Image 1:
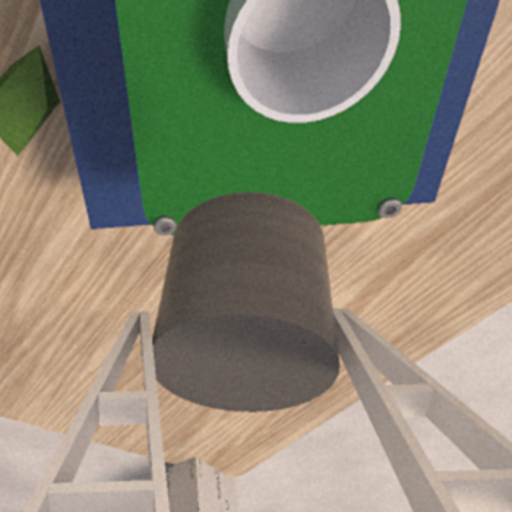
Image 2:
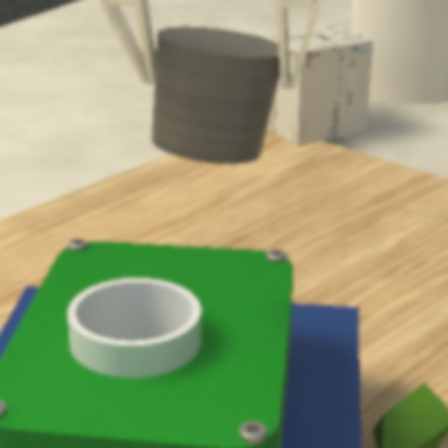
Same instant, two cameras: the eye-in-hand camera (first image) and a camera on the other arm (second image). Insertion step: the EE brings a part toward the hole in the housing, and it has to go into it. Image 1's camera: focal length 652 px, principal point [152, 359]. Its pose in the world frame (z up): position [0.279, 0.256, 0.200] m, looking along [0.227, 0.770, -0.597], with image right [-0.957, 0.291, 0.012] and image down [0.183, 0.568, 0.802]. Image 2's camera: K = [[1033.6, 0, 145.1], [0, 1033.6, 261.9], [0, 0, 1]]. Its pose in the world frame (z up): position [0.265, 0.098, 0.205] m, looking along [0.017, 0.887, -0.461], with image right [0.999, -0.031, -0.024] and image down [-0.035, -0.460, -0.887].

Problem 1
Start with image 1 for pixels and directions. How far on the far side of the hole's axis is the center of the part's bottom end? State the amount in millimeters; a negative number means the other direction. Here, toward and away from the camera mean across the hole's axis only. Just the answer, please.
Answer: 11.1
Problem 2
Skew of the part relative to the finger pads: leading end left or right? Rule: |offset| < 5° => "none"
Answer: Right
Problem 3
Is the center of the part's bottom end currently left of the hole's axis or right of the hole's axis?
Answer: Left
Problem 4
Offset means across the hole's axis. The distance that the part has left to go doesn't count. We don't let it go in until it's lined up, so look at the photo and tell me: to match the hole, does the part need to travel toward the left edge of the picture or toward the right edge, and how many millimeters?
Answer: Toward the right edge, 20.1 mm
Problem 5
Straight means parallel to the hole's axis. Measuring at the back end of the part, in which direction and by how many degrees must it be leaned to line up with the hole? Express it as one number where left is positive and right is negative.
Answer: -8°
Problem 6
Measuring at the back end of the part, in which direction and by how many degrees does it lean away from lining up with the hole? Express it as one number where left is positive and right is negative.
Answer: +8°
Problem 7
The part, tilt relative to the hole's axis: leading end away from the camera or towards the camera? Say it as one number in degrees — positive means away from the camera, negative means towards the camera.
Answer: -3
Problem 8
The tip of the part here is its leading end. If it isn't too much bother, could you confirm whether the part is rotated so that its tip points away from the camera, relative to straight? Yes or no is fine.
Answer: No
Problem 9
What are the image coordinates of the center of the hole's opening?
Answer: [312, 47]
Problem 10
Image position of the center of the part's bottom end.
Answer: [247, 247]
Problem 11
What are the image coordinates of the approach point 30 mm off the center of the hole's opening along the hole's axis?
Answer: [339, 134]
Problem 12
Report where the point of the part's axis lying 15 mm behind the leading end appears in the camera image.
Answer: [244, 312]
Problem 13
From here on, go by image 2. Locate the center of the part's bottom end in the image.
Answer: [206, 145]
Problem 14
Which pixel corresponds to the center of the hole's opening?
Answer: [134, 309]
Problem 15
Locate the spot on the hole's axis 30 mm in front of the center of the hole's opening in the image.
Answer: [130, 205]
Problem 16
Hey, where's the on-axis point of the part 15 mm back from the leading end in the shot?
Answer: [214, 88]
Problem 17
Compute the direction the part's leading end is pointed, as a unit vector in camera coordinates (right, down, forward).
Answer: [-0.12, 0.91, 0.40]
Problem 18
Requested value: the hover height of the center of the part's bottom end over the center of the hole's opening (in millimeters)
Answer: 40.4 mm
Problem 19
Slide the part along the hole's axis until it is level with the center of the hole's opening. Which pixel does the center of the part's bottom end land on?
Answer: [205, 285]
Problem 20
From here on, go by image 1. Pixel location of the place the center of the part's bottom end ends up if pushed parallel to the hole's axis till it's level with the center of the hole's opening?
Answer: [229, 121]
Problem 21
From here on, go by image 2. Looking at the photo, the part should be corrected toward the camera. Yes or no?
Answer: Yes
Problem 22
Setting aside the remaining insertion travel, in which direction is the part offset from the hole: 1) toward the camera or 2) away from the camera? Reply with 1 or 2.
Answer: 2
